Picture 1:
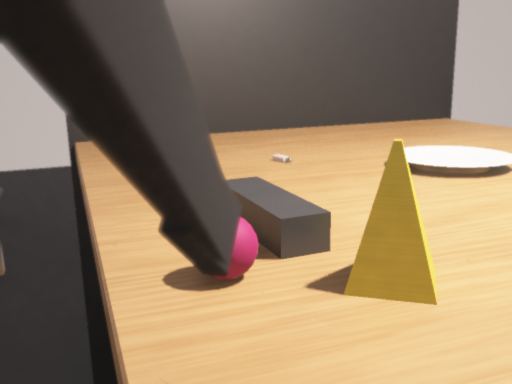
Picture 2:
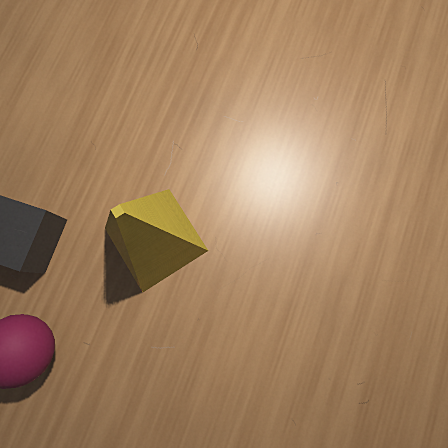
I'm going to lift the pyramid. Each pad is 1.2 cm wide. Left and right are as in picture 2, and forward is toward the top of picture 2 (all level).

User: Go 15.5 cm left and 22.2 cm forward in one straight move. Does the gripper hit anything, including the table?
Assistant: No.
